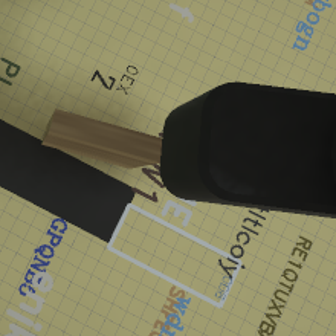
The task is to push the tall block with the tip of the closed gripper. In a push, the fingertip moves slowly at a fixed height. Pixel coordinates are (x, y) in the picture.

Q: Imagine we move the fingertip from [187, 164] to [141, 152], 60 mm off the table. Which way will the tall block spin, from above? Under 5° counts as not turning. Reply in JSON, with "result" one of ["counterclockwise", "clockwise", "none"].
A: {"result": "none"}
